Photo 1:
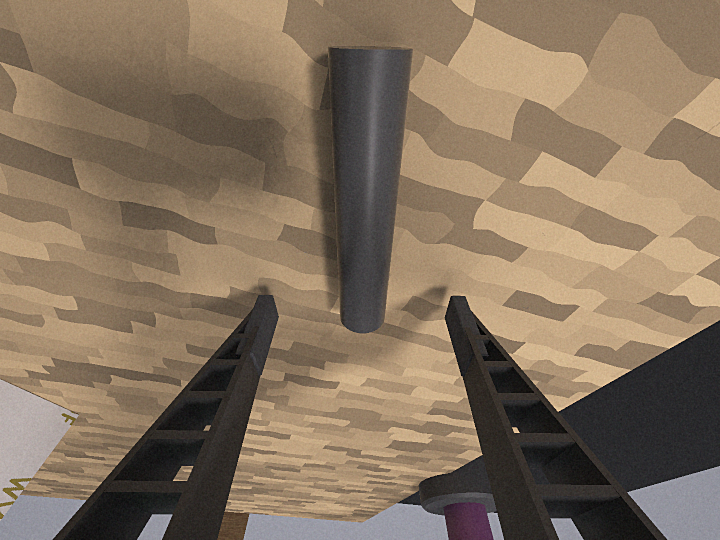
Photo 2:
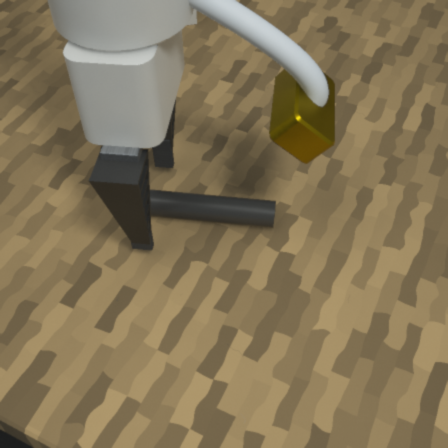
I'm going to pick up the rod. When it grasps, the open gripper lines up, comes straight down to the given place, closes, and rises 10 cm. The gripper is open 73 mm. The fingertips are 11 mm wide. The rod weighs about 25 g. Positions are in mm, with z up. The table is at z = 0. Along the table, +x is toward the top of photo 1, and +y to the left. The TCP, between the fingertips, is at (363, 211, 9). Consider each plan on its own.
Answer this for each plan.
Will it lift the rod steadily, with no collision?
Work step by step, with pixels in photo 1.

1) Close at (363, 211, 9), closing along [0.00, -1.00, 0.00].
Open fingertips: (276, 306) and (447, 306)
Their height above the table: 9 mm
Way in: clear.
The fingers overlap it by 10 mm from their tips.
Width at the pads: 19 mm
Once gripped, the pads press on it head-on.
Weight: about 25 g
Center of mass: (365, 222), 43 mm horizontally from the middle of where it's gripped
The pads can hold that.
Answer: Yes

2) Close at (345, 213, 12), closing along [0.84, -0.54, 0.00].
Open fingertips: (320, 372) and (407, 288)
Their height above the table: 12 mm
Way in: clear.
The fingers overlap it by 8 mm from their tips.
They only catch its edge, so the first finger pushes it aside.
Answer: No

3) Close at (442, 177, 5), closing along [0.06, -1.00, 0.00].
Open fingertips: (353, 97) and (637, 77)
Their height above the table: 5 mm
Way in: a finger hits the rod at (351, 136).
Answer: No
